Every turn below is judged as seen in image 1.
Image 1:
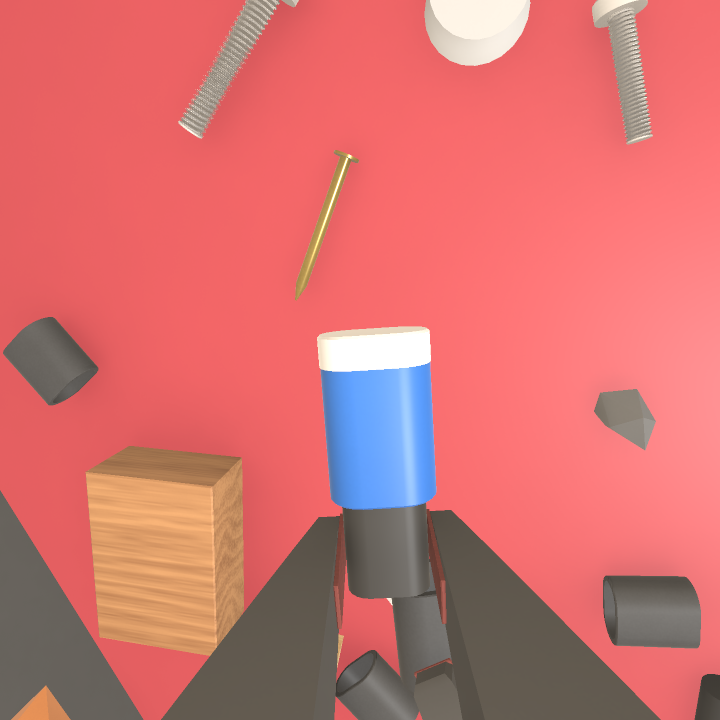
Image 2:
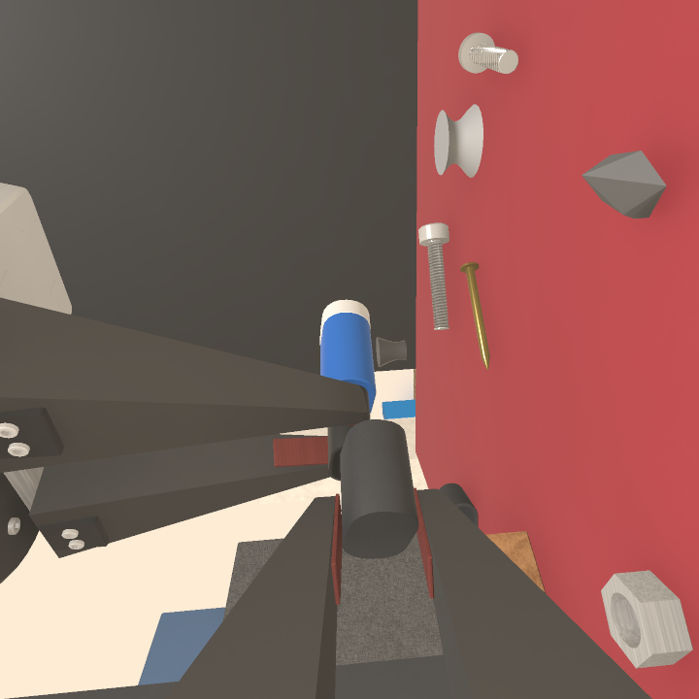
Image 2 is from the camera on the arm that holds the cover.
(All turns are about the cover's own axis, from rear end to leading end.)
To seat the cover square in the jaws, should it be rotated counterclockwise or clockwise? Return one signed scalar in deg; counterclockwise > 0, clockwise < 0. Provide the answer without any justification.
-16

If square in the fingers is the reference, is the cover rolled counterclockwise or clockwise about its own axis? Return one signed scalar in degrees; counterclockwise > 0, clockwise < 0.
16
